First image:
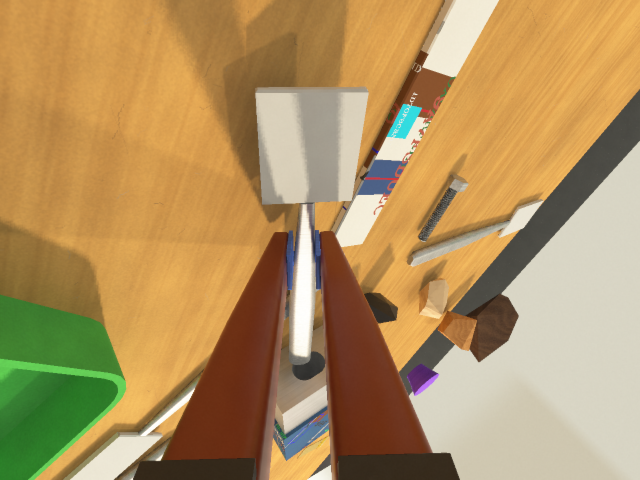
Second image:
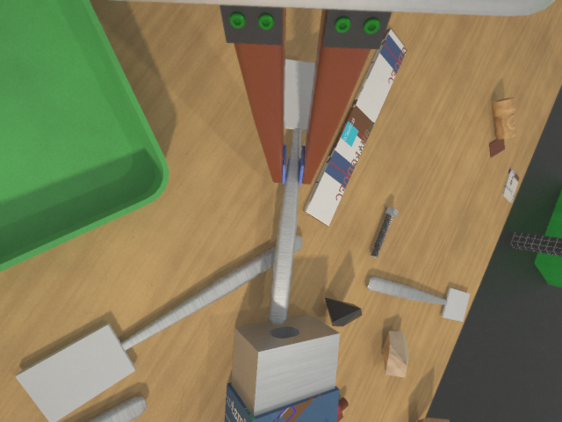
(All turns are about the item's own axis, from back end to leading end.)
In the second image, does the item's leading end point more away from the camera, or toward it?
away
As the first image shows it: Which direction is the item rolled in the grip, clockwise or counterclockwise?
counterclockwise
